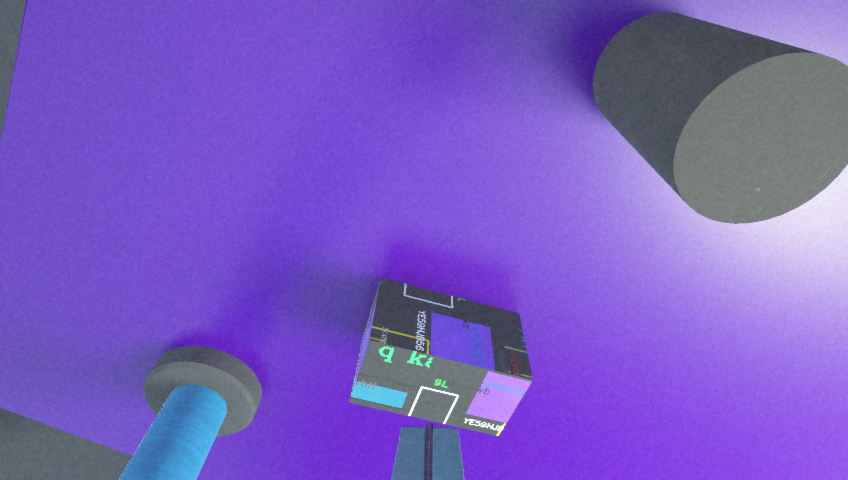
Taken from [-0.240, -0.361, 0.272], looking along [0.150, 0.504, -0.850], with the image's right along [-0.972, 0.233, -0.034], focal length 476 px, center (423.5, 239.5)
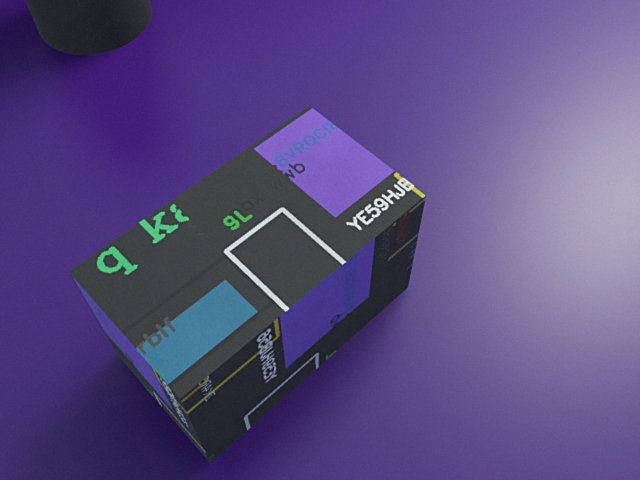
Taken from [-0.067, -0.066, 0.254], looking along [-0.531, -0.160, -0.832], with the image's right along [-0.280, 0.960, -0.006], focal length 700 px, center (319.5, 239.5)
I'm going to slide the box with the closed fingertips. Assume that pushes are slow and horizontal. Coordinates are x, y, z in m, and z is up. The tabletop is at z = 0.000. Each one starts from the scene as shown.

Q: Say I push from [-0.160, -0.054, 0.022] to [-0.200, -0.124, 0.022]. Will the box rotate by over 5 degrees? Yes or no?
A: Yes

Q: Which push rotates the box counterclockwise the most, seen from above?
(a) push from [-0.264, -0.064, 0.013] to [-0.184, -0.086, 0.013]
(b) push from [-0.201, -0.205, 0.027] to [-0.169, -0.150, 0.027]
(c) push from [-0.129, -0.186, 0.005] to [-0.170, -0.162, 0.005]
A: (b)

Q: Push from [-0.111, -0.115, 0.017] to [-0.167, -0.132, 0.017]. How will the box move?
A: It slides, and turns clockwise by about 30° (seen from above).

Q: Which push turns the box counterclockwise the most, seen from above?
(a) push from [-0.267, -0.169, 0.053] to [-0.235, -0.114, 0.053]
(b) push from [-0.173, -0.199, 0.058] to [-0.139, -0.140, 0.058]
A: (b)

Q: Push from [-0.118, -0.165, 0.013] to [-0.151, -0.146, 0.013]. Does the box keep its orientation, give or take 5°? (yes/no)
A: yes
